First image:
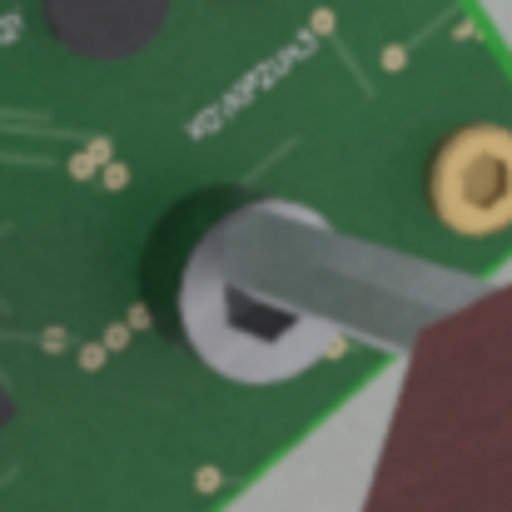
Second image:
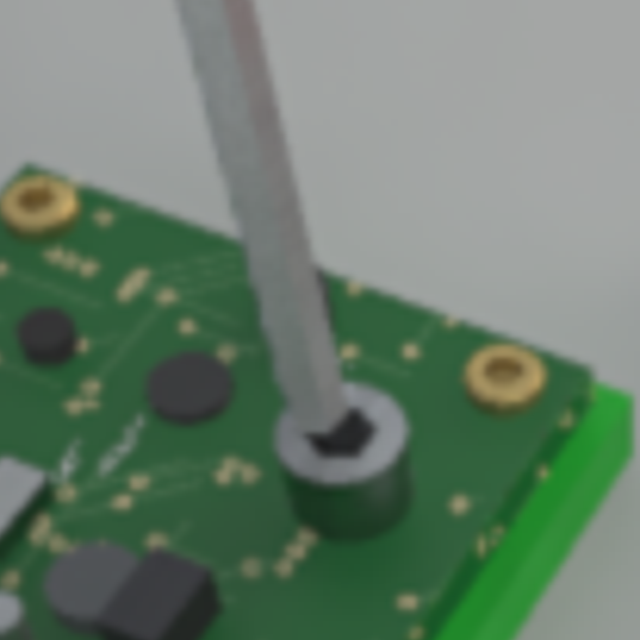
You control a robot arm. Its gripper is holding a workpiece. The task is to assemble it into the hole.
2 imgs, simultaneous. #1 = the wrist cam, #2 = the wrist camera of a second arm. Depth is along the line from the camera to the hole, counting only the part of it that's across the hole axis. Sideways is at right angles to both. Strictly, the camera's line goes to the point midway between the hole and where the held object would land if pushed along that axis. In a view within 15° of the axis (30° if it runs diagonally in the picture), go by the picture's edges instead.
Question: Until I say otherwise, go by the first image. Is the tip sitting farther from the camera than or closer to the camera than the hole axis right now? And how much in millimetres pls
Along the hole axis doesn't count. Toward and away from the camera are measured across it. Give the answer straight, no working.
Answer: closer, 1.8 mm
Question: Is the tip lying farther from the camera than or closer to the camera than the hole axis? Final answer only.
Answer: closer
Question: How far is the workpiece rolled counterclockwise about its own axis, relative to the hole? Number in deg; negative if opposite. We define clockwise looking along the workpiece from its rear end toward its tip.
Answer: -8
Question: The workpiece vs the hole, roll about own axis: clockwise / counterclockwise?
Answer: clockwise
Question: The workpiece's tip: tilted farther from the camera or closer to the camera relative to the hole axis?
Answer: farther
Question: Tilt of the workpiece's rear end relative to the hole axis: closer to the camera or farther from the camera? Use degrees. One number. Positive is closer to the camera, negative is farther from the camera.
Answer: 3
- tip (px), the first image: [256, 252]
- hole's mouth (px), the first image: [268, 292]
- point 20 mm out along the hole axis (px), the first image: [418, 362]
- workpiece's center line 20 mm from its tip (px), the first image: [395, 302]
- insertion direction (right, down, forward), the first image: [-0.49, -0.04, 0.87]
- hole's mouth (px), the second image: [340, 432]
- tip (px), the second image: [318, 414]
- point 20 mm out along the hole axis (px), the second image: [303, 231]
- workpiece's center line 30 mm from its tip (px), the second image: [235, 84]
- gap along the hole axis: 0.3 mm
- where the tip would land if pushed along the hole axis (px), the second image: [318, 416]
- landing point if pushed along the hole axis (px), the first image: [254, 251]
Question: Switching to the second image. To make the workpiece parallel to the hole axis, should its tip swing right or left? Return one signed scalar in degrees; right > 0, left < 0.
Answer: -2
